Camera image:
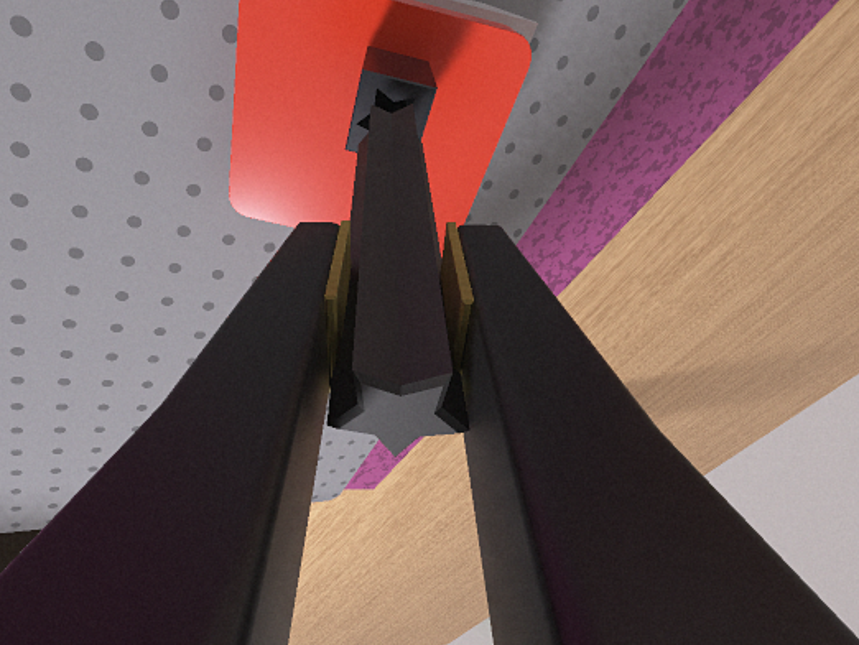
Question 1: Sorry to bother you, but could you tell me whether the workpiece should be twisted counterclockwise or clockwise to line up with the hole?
Clockwise
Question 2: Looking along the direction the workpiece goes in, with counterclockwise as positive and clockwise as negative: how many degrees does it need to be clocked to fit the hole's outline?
-13°
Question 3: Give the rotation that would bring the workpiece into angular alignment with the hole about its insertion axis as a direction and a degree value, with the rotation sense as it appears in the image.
clockwise 13 deg
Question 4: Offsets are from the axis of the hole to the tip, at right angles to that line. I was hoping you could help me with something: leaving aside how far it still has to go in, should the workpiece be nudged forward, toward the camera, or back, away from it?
back
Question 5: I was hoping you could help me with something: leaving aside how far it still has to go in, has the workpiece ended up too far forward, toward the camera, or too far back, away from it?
forward
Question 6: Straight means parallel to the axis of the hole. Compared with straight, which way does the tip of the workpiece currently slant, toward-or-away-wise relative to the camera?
Toward the camera
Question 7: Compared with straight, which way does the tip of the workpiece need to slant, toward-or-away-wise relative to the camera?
Away from the camera
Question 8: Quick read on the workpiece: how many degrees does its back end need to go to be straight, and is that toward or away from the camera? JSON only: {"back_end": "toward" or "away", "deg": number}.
{"back_end": "toward", "deg": 3}
